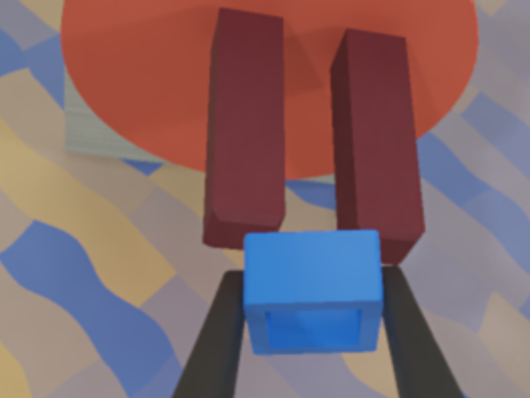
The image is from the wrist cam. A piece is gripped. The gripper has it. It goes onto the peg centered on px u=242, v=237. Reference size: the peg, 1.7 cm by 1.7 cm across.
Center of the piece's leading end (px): (312, 261)
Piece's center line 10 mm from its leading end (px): (313, 307)
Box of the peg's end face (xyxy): [211, 220, 275, 252]
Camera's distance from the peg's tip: 19.6 cm
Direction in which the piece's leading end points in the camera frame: [-0.02, -0.88, 0.47]
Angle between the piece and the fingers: 41°
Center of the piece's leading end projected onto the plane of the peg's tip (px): (309, 176)
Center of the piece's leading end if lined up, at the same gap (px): (241, 315)
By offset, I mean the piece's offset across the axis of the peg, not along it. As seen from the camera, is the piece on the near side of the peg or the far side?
near
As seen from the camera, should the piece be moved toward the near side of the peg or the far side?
far
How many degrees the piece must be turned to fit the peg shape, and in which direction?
15° clockwise
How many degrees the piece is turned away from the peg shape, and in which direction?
15° counterclockwise
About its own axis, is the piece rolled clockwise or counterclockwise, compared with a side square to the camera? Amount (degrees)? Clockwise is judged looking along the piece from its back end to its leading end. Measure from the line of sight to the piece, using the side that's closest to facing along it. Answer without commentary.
0°
